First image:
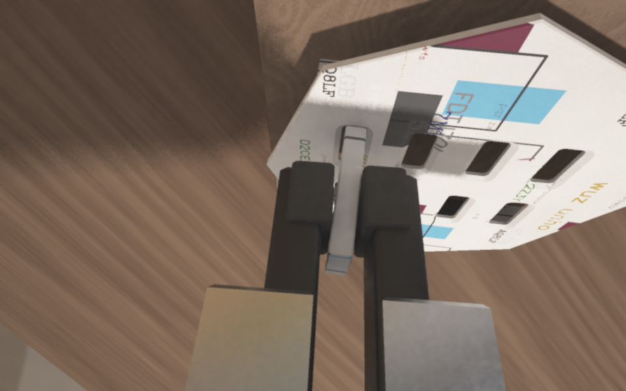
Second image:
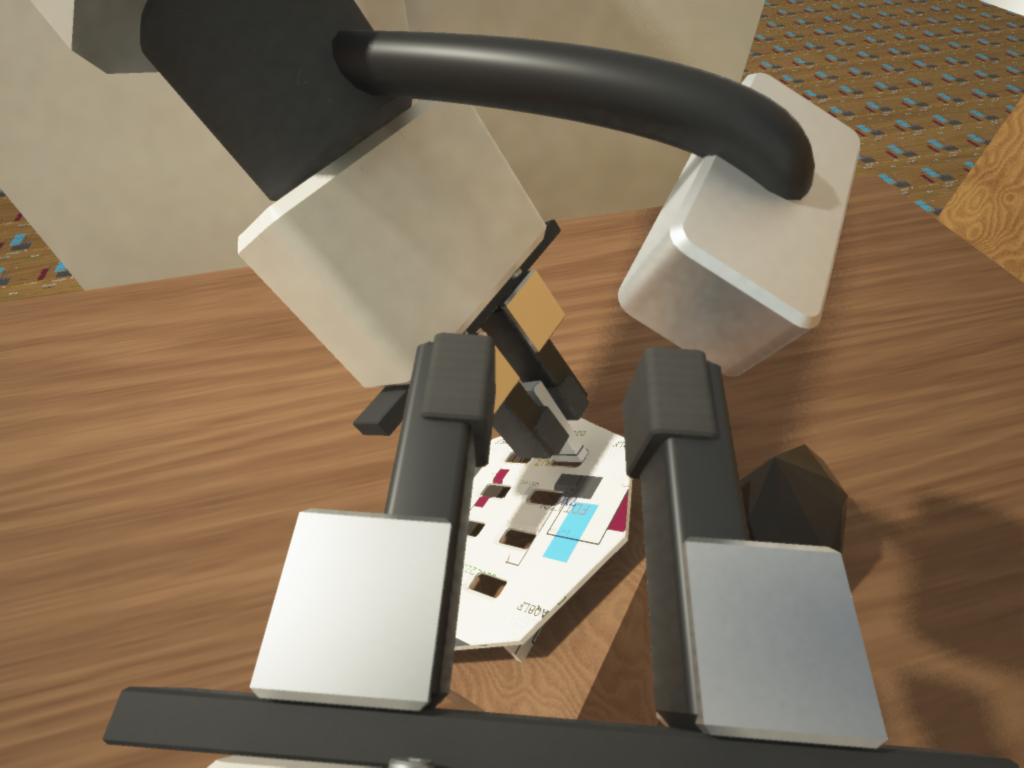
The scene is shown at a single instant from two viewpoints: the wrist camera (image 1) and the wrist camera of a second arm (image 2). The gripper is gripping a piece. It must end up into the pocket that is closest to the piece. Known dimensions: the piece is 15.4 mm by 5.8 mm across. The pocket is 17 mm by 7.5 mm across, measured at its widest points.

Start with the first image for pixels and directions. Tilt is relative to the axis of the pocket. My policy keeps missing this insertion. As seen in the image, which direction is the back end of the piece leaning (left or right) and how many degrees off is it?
Left, 2.1 degrees

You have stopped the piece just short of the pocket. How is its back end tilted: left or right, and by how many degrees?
Left, 2.1°

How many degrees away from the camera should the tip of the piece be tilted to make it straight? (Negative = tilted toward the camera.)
2.2°

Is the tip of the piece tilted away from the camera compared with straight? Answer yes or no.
no

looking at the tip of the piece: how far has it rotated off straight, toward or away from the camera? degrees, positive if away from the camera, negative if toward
-2.2°

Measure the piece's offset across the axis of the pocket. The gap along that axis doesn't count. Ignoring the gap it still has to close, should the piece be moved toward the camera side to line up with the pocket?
No

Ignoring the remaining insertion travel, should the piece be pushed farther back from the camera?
Yes.
